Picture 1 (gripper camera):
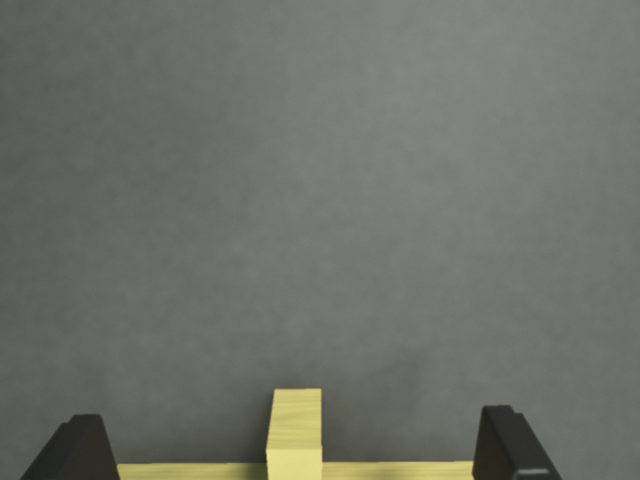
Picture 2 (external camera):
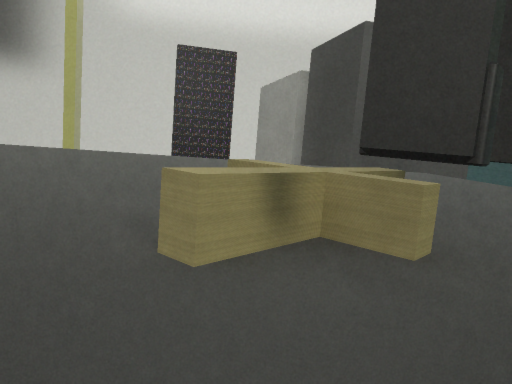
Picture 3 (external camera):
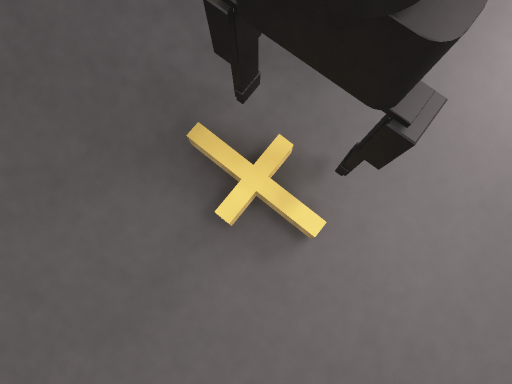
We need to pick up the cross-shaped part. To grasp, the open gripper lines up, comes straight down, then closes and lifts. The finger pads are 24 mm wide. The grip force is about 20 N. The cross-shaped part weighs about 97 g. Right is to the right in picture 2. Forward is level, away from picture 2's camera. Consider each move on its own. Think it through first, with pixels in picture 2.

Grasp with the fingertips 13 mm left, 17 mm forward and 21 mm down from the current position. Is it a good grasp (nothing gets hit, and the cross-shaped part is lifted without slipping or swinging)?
Open fingertips: (346, 226) and (448, 201)
Their height above the table: 15 mm
Way in: clear.
The fingers overlap it by 11 mm from their tips.
Width at the pads: 17 mm
Once gripped, the pads press on it head-on.
Weight: about 97 g
Center of mass: (316, 199), 40 mm horizontally from the middle of where it's gripped
The pads can hold that.
Answer: Yes.

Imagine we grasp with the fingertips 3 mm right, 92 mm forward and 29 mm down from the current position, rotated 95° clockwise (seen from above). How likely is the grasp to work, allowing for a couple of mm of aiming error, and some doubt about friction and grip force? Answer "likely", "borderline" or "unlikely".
Open fingertips: (311, 190) and (485, 222)
Their height above the table: 7 mm
Way in: clear.
The fingers overlap it by 20 mm from their tips.
Width at the pads: 17 mm
Once gripped, the pads press on it head-on.
Weight: about 97 g
Center of mass: (316, 199), 70 mm horizontally from the middle of where it's gripped
The pads can hold that.
Answer: likely

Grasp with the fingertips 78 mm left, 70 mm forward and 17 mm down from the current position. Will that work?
Open fingertips: (160, 175) and (301, 172)
Their height above the table: 19 mm
Way in: clear.
The fingers overlap it by 7 mm from their tips.
Width at the pads: 17 mm
Once gripped, the pads press on it head-on.
Weight: about 97 g
Center of mass: (316, 199), 41 mm horizontally from the middle of where it's gripped
The pads can hold that.
Answer: Yes

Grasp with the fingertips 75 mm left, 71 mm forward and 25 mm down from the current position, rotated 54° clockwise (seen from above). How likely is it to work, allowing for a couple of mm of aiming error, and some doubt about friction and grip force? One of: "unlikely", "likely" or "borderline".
Open fingertips: (150, 181) and (351, 199)
Their height above the table: 11 mm
Way in: a finger hits the cross-shaped part at (361, 171).
Answer: unlikely

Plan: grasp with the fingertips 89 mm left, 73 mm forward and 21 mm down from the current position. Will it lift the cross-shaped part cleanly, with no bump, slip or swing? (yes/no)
Open fingertips: (135, 184) and (282, 178)
Their height above the table: 15 mm
Way in: clear.
The fingers overlap it by 12 mm from their tips.
Width at the pads: 16 mm
Once gripped, the pads press on it head-on.
Weight: about 97 g
Center of mass: (316, 199), 46 mm horizontally from the middle of where it's gripped
The pads can hold that.
Answer: yes
